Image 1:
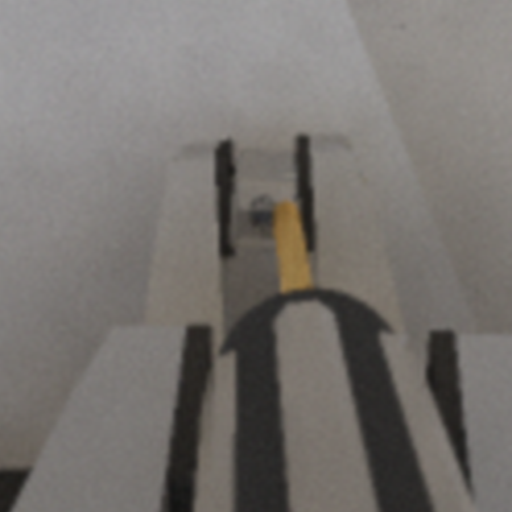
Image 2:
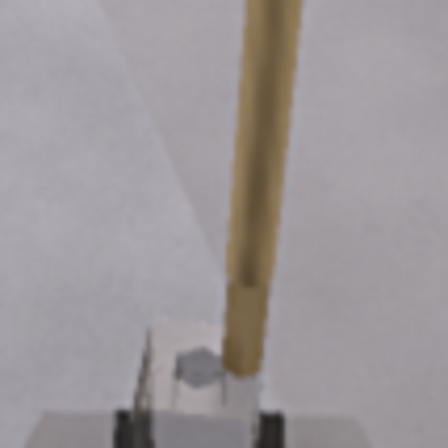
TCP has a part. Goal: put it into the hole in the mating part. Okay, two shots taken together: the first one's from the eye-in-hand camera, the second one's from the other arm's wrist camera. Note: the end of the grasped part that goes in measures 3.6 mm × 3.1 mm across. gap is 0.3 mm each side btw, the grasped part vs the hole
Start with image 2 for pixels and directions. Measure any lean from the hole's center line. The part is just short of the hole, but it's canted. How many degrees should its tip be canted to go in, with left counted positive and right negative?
-2°
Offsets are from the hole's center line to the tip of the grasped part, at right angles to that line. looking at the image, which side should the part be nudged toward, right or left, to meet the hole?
left
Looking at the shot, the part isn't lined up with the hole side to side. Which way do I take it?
Left
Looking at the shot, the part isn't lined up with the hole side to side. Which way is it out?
Right
